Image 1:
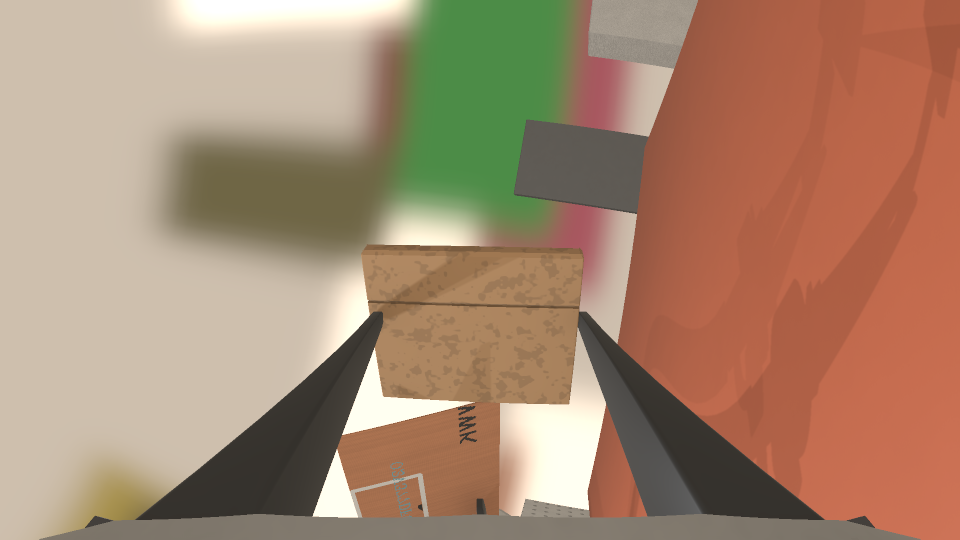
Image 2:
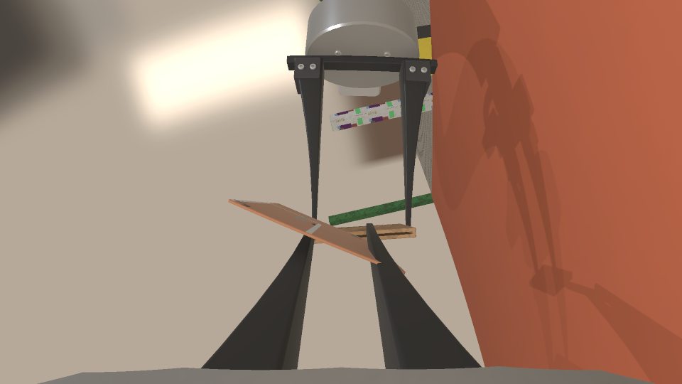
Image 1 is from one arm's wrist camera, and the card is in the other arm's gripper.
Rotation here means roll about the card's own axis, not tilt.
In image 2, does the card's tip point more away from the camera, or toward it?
away
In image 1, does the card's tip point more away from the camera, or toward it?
toward
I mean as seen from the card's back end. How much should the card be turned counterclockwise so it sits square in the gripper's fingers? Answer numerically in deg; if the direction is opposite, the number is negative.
+23
